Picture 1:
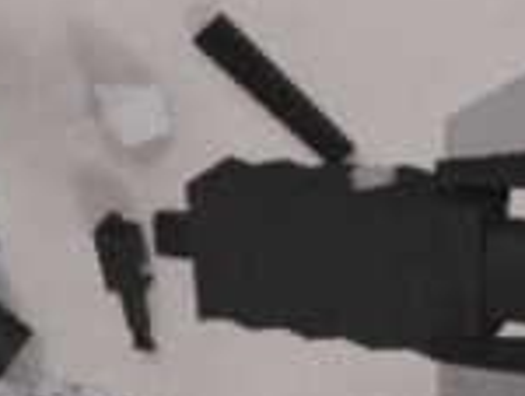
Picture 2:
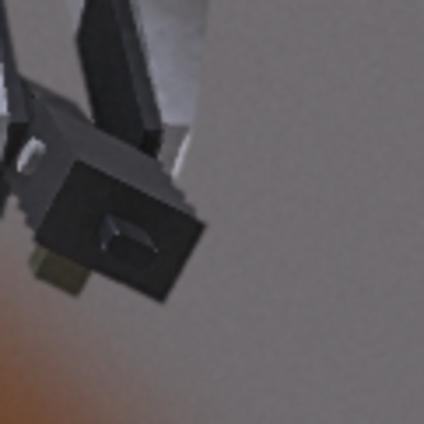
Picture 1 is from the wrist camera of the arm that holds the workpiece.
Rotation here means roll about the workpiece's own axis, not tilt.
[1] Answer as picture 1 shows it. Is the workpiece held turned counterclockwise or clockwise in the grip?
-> counterclockwise
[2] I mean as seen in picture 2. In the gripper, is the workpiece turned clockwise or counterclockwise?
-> clockwise
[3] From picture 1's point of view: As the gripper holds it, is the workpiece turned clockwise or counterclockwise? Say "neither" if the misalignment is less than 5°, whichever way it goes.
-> counterclockwise
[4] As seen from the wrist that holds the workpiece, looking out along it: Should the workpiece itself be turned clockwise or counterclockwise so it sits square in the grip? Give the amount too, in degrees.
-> clockwise, 22°
